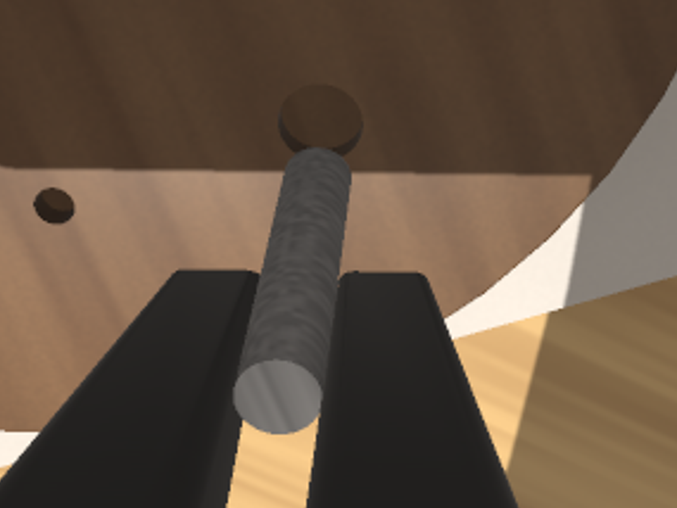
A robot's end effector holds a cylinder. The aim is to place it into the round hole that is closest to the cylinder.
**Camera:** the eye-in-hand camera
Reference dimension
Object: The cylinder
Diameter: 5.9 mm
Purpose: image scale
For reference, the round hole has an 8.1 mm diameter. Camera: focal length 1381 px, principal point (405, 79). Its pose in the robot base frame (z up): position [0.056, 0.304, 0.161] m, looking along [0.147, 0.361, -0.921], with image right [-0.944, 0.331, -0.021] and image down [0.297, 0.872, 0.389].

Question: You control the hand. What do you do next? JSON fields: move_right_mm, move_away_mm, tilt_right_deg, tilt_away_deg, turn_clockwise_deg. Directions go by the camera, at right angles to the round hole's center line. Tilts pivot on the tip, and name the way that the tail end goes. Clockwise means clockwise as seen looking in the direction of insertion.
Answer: {"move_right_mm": -0.6, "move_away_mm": 0.0, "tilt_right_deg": 0, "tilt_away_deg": 0, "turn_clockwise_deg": 0}
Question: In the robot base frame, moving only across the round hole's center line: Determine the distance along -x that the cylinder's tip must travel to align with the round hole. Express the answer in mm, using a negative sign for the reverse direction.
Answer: -0.5
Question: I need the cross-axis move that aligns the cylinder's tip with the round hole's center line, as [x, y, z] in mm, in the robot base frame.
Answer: [0.5, -0.3, 0.0]
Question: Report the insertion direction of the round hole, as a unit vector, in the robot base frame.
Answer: [0.00, 0.00, -1.00]
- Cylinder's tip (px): (317, 178)
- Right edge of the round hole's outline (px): (362, 130)
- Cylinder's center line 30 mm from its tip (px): (280, 381)
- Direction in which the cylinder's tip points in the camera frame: [0.02, -0.39, 0.92]
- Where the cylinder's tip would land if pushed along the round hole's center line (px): (327, 124)
